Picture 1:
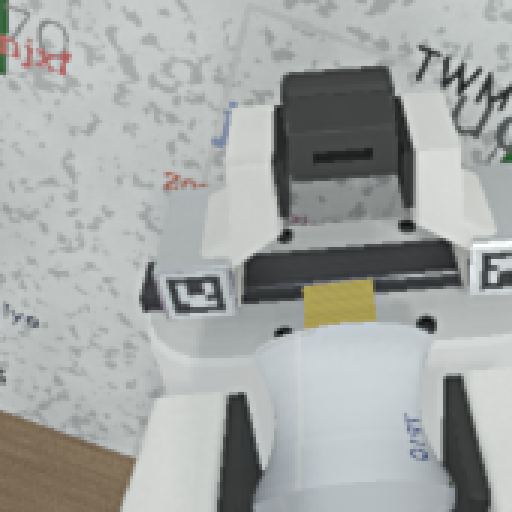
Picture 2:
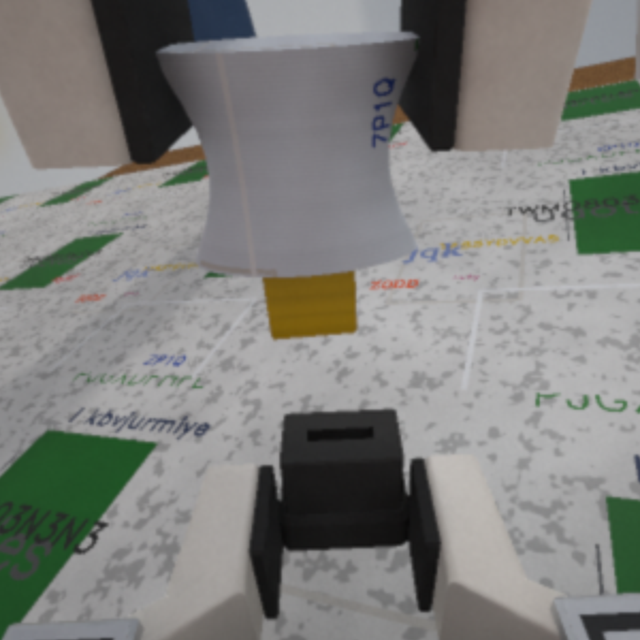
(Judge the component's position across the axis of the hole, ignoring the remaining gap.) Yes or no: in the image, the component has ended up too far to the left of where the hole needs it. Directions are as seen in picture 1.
Yes

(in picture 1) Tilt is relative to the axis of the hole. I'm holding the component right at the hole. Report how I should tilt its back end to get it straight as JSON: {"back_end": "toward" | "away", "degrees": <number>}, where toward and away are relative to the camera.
{"back_end": "toward", "degrees": 2}

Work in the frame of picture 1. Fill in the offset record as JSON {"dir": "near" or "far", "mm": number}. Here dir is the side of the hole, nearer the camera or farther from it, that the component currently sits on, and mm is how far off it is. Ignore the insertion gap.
{"dir": "far", "mm": 7}

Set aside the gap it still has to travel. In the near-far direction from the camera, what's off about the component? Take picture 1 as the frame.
It's too far from the camera.

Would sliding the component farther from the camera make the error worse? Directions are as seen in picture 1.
Yes
